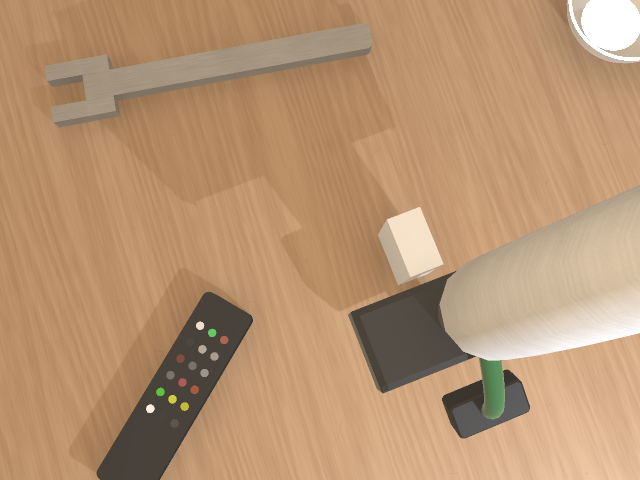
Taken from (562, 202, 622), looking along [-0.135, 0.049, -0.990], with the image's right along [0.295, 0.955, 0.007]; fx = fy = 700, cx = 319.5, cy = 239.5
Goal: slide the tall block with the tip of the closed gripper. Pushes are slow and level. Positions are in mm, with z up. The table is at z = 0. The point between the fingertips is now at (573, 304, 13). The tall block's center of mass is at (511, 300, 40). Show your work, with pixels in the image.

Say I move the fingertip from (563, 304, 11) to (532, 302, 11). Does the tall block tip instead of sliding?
Center of mass: (408, 248)
Path: (427, 308) to (413, 275)
The push is 11 mm up, and the edge of the base is 24 mm past the center of mass.
Tipping takes table friction over about 2.2, and most tables have less.
Answer: No.
